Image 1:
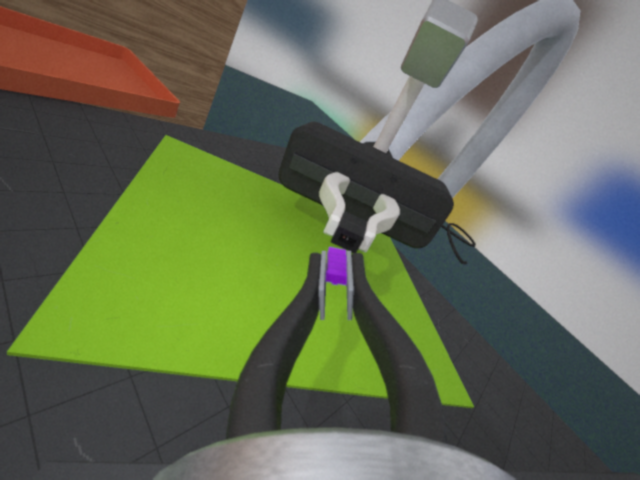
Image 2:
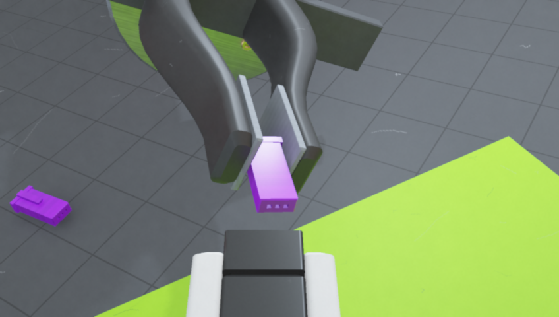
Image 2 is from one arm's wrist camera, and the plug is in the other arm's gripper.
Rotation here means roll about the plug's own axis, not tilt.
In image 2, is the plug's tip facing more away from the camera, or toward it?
toward
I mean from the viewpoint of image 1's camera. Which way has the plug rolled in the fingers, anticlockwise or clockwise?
clockwise
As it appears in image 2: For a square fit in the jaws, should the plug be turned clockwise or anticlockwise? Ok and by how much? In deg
clockwise, 13 degrees
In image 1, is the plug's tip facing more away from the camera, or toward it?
away
